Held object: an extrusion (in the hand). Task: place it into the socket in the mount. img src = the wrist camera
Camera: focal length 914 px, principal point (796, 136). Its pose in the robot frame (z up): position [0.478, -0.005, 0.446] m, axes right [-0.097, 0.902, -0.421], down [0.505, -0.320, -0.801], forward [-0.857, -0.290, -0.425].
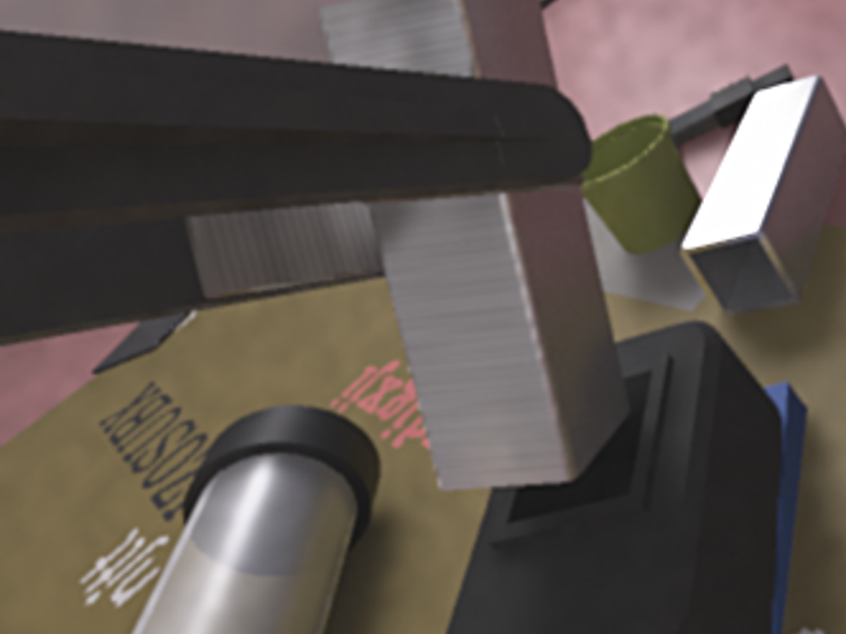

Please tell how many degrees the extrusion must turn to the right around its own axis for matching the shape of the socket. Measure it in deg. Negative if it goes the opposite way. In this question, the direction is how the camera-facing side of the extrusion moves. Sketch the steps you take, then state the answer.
Across its tip, its midline runs from (476, 452) to (606, 441)
Matched to the socket, that would run from (476, 452) to (606, 441)
So it's rolled about 0°
Final answer: 0
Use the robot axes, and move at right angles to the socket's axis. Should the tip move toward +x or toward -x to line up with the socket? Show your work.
Move toward the bottom of the picture ≈ -4.0 mm, along [0.74, -0.67, -0.11]
Move further from the camera ≈ 1.7 mm, along [-0.66, -0.74, 0.10]
x: -4.0 × 0.74 + 1.7 × -0.66 = -4.1 mm
Final answer: -x
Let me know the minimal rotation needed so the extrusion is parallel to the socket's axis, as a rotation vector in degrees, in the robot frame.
[11, 30, -2]
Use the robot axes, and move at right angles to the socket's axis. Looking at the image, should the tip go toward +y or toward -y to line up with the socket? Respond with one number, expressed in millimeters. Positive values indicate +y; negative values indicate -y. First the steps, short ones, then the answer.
Move toward the bottom of the picture ≈ -4.0 mm, along [0.74, -0.67, -0.11]
Move further from the camera ≈ 1.7 mm, along [-0.66, -0.74, 0.10]
y: -4.0 × -0.67 + 1.7 × -0.74 = 1.4 mm
Final answer: 1.4
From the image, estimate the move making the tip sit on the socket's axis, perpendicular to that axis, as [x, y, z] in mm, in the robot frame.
[-4.1, 1.4, 0.6]
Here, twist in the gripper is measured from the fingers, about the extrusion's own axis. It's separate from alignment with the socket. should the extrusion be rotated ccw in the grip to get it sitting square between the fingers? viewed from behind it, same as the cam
no
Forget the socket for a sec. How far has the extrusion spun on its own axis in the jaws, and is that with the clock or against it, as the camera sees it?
10 degrees against the clock
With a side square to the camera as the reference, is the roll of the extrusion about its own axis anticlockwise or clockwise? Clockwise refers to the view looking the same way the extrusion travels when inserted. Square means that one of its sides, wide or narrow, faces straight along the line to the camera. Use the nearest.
clockwise
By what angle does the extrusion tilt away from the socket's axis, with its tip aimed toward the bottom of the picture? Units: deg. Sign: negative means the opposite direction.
29
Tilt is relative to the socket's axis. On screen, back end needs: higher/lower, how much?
Lower, 29°
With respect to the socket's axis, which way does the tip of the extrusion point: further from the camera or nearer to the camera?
nearer
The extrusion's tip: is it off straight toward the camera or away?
Toward, by 12°.
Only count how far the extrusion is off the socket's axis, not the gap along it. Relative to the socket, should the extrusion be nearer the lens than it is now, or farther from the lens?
Farther
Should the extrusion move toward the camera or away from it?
away
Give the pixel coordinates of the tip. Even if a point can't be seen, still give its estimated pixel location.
(540, 446)
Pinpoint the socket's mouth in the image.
(582, 443)
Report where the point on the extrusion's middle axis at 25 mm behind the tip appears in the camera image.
(499, 274)
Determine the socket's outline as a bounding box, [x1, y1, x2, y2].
[506, 369, 652, 524]
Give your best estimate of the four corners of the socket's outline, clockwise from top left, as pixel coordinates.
(542, 401), (652, 369), (629, 494), (506, 524)
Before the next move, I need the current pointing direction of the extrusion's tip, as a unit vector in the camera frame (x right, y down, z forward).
[0.18, 0.97, 0.14]
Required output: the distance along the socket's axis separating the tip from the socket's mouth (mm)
6.7 mm
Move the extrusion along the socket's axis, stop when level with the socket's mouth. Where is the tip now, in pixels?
(567, 471)
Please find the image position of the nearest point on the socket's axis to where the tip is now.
(555, 418)
